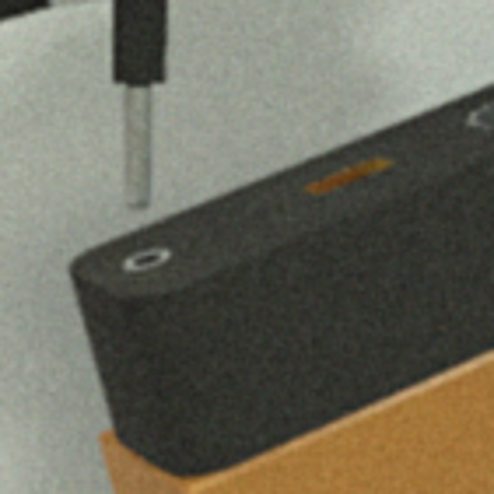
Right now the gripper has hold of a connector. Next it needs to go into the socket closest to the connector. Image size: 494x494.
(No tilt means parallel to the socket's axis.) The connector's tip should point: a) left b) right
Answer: b
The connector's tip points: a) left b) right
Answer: a
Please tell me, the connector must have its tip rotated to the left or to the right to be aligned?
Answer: To the right.
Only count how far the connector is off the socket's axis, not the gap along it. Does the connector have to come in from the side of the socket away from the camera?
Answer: Yes
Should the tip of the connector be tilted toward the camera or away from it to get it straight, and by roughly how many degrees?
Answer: Away from the camera, 7°
